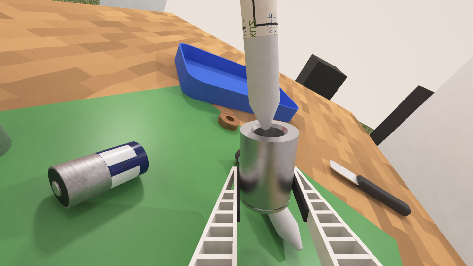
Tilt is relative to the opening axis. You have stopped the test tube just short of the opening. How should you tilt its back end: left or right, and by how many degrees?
Right, 6.6°

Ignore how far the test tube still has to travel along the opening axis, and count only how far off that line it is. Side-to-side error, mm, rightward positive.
-2 mm

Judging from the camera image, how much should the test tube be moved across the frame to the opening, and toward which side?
2 mm toward the right

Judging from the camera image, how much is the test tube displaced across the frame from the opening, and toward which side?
2 mm toward the left
